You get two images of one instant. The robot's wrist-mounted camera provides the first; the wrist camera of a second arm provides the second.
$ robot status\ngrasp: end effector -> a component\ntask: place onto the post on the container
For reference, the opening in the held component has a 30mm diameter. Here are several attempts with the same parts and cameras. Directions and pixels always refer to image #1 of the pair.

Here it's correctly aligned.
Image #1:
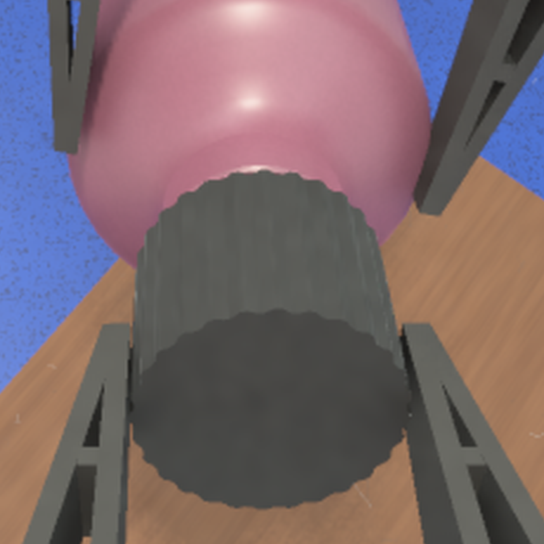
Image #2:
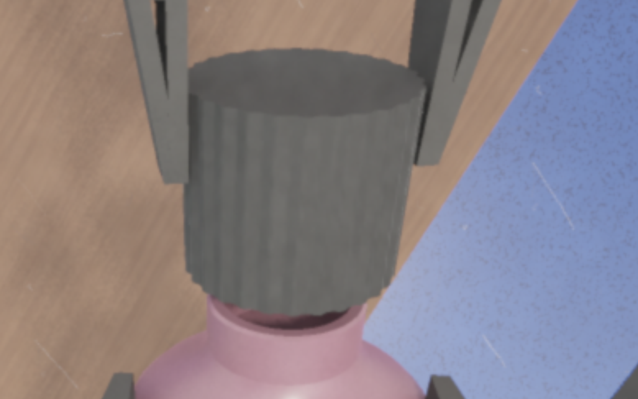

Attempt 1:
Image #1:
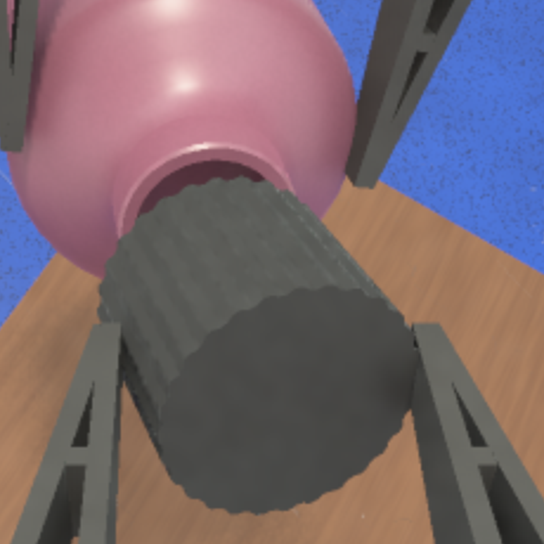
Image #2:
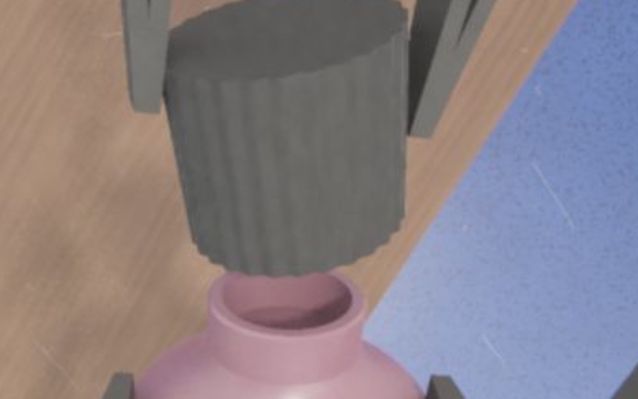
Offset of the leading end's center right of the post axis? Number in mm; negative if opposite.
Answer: -1.8
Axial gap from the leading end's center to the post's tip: 13.5 mm

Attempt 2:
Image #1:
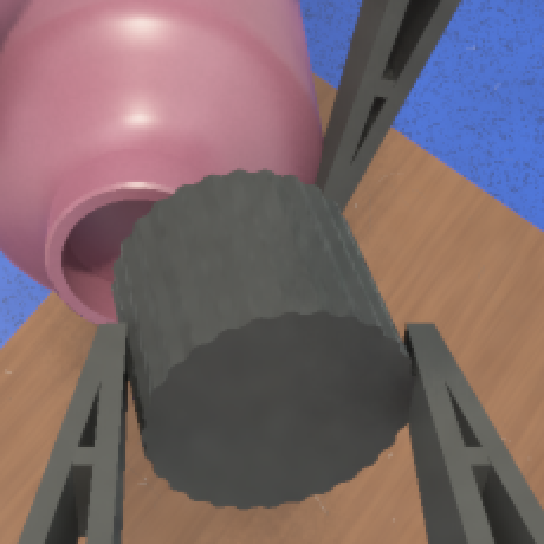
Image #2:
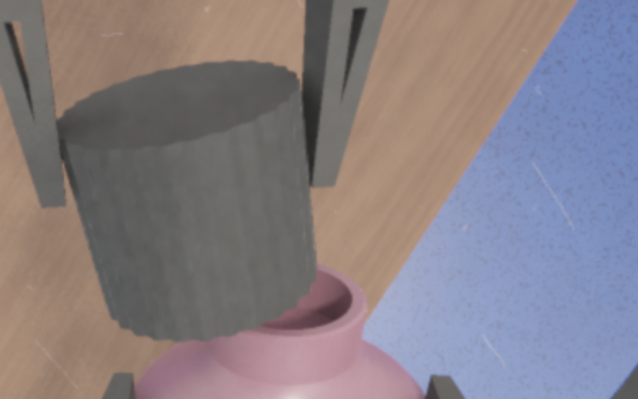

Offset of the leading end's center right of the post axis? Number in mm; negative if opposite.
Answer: 14.1
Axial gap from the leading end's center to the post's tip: 5.2 mm

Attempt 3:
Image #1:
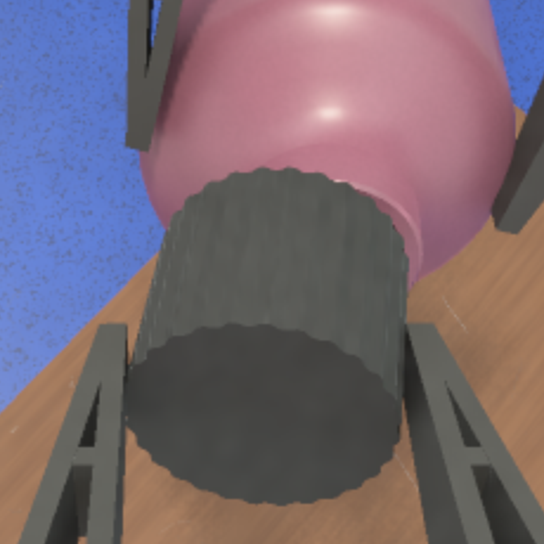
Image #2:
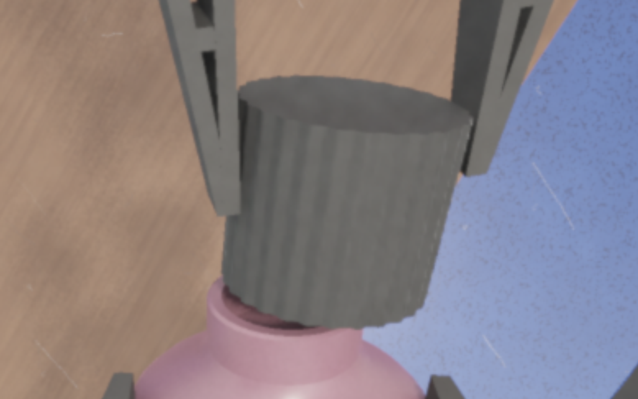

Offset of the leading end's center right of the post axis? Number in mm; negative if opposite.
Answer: -6.1
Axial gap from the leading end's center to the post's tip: 2.7 mm
